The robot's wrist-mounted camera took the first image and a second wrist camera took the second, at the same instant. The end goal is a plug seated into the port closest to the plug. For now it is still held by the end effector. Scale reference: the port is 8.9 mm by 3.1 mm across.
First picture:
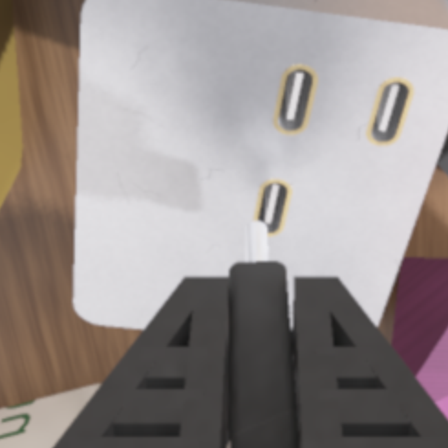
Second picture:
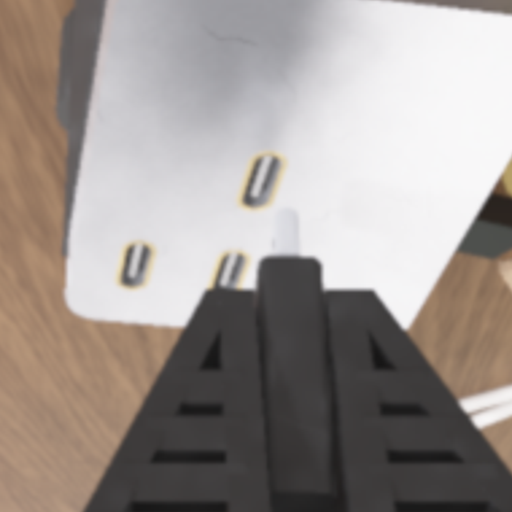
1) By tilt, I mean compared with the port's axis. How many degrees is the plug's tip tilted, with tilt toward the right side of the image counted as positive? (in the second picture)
1.5°
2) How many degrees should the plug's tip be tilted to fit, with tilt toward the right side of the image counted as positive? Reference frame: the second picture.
-1.5°
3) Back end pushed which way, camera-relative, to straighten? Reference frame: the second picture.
Away from the camera.
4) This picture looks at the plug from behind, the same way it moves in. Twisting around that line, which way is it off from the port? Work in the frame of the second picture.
Counterclockwise.
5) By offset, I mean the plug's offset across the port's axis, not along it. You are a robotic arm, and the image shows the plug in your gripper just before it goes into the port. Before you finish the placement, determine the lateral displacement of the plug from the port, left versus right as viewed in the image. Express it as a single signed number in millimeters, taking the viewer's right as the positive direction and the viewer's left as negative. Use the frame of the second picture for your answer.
+1.9 mm
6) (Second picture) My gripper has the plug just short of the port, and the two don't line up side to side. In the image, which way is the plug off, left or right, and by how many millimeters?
Right, 1.9 mm
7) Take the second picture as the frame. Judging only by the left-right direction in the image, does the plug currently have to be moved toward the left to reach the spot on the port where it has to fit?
Yes
